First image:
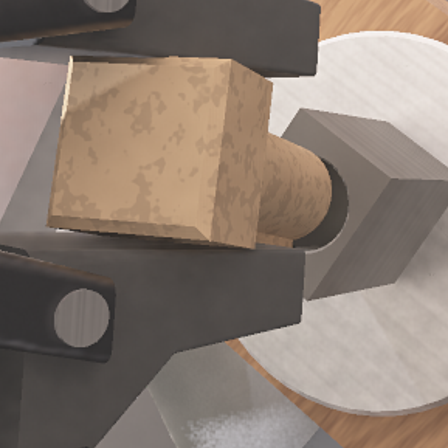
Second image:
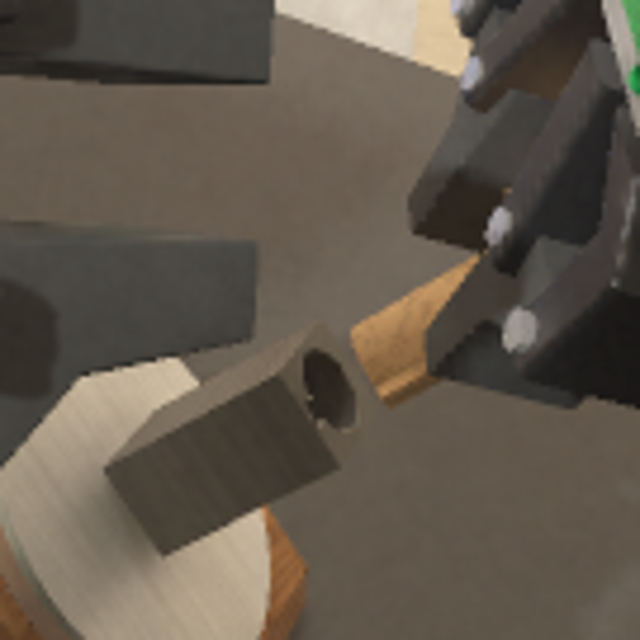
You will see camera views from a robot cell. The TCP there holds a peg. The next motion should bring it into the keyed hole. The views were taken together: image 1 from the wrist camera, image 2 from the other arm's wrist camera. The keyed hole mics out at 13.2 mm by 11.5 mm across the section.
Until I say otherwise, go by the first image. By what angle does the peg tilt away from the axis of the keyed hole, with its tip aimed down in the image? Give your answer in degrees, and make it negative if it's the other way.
7
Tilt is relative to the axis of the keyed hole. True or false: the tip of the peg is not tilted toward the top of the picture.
True
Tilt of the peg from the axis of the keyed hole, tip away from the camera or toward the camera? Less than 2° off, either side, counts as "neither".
Away
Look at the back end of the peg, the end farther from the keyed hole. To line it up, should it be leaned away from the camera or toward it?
Away
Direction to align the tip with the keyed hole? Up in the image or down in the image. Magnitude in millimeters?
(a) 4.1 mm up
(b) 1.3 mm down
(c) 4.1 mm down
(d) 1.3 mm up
b
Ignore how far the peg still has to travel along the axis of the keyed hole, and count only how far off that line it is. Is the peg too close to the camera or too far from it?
Too close
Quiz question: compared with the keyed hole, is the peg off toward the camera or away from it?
Toward it
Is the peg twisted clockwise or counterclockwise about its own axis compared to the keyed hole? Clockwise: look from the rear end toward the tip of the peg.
Counterclockwise
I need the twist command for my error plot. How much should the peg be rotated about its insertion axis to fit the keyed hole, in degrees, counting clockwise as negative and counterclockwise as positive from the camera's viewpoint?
-33°
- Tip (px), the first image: (286, 192)
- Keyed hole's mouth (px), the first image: (303, 203)
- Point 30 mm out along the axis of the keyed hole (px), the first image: (175, 206)
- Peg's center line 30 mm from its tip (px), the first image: (171, 154)
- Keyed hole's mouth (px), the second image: (330, 390)
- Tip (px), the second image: (375, 362)
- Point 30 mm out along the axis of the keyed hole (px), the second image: (519, 290)
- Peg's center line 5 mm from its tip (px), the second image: (407, 344)
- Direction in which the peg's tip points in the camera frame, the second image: [-0.83, 0.52, 0.22]
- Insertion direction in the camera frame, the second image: [-0.80, 0.49, 0.36]
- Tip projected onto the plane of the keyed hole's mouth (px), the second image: (334, 384)
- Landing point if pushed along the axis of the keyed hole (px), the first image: (310, 192)
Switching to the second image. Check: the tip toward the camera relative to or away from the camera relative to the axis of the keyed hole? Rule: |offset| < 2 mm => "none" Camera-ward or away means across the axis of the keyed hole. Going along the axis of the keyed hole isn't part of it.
none
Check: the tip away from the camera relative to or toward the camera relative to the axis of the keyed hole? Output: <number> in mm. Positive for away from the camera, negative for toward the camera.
1.6
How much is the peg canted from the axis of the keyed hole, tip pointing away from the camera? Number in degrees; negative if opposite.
-8
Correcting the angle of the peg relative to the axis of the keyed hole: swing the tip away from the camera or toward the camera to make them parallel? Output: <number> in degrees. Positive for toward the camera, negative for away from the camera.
-8
